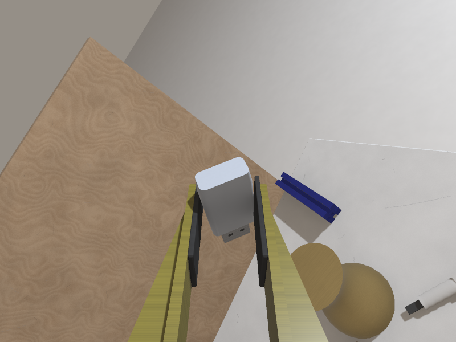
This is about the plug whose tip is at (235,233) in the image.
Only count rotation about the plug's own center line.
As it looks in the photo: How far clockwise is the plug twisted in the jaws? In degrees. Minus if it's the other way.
-22
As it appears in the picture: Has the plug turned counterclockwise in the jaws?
Yes
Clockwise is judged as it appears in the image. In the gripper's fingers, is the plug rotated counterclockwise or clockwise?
Counterclockwise
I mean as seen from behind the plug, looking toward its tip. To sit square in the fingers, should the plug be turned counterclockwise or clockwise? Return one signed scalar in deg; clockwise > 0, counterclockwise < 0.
22
